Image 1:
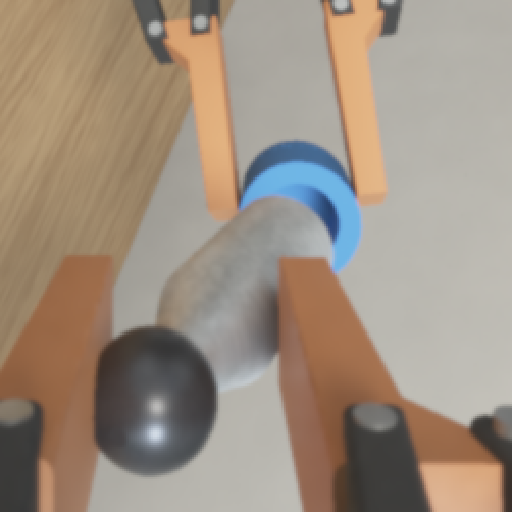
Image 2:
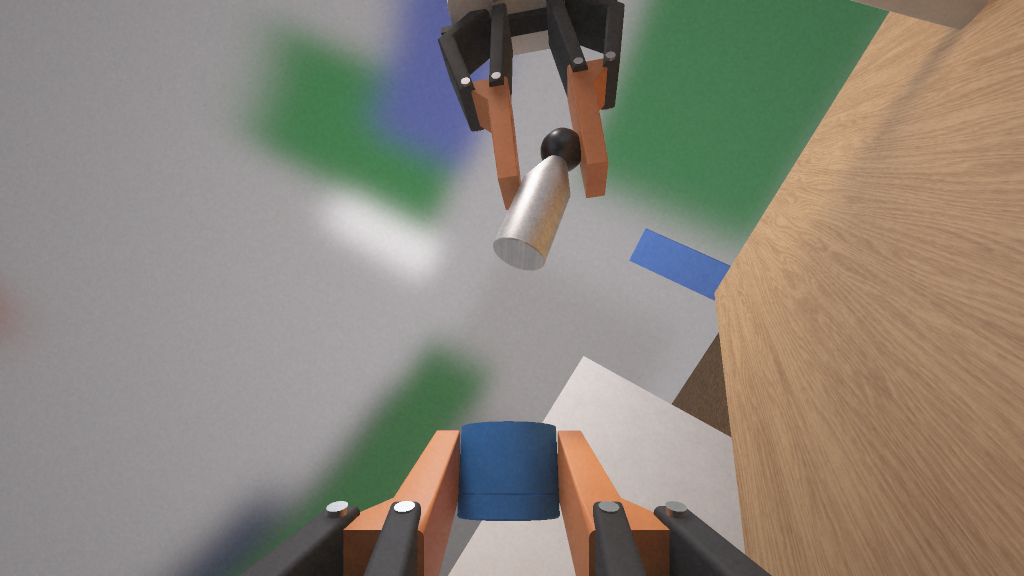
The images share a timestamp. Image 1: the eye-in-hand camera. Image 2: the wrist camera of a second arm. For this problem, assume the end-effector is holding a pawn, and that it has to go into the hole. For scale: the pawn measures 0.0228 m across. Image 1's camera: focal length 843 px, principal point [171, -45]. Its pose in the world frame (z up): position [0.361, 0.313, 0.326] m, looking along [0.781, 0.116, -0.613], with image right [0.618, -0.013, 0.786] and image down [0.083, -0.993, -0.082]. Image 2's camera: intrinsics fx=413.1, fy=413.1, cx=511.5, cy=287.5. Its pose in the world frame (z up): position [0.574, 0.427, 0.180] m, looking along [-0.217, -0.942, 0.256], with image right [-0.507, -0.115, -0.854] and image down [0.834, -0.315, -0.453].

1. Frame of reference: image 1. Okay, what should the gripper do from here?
Tilt the pawn's back end 20° to the right and 2° nearer to the camera, pivoting on its leading end. Shift the pawn 4.7 mm to the right and 16.4 mm further from the camera. Then guide it straight in.
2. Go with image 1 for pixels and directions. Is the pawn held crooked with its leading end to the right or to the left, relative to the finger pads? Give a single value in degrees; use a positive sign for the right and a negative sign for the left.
24
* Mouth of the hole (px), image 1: [299, 223]
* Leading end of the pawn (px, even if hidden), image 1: [282, 245]
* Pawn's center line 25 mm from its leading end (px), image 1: [240, 295]
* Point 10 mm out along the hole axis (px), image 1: [300, 234]
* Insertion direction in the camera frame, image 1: [0.11, 0.00, 0.99]
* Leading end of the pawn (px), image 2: [518, 255]
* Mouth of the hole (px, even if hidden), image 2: [508, 427]
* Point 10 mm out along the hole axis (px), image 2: [508, 400]
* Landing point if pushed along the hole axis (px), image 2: [519, 421]
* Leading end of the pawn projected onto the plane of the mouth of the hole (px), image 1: [278, 168]
